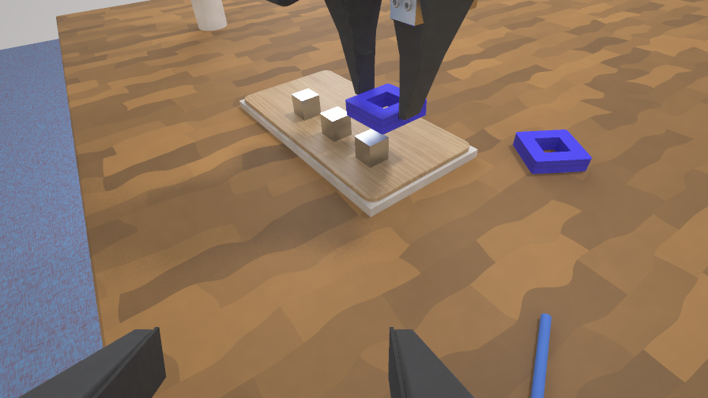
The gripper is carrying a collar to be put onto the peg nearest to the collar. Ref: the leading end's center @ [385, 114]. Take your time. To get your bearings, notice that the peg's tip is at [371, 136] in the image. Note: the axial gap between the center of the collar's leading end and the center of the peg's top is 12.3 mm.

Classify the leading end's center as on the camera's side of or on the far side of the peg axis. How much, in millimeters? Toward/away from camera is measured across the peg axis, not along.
8 mm to the far side
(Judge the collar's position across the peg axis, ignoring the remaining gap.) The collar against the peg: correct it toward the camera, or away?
toward the camera
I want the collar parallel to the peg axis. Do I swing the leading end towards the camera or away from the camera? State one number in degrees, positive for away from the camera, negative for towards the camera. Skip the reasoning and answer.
2
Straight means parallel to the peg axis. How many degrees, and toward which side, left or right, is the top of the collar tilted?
2 degrees, left
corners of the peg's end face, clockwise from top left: [354, 136], [373, 127], [388, 137], [369, 146]
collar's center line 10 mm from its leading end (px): [385, 101]
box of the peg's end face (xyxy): [354, 127, 388, 146]
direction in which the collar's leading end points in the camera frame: [0.07, 0.77, 0.63]
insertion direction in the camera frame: [0.04, 0.75, 0.66]
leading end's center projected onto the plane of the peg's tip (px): [385, 130]
